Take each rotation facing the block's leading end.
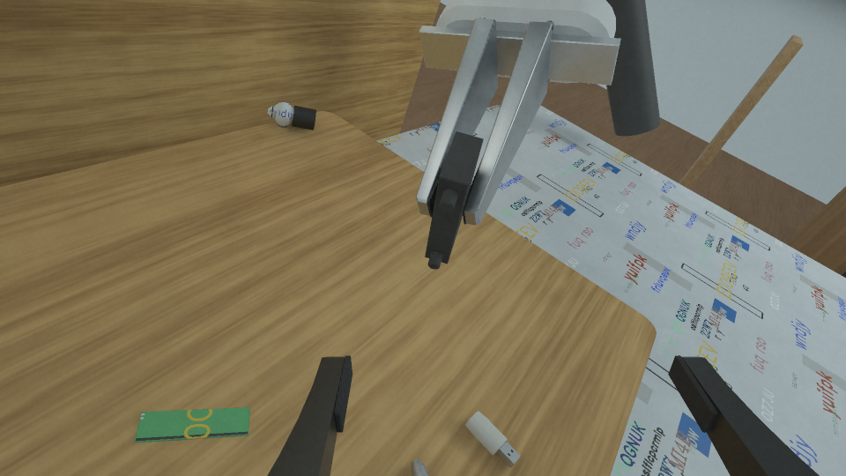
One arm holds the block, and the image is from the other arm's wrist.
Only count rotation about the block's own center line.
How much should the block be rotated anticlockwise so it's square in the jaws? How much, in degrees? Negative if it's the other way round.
14
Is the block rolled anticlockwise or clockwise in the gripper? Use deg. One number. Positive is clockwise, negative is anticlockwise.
14
